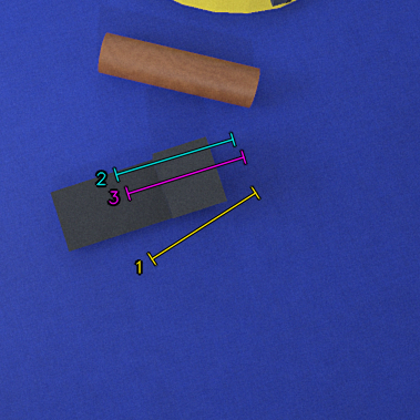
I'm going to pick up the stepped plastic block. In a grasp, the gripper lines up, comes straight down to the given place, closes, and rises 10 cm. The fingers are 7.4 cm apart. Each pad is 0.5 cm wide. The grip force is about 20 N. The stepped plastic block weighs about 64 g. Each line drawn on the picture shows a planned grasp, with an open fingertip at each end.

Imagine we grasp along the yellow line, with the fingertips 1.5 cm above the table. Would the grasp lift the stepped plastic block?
No
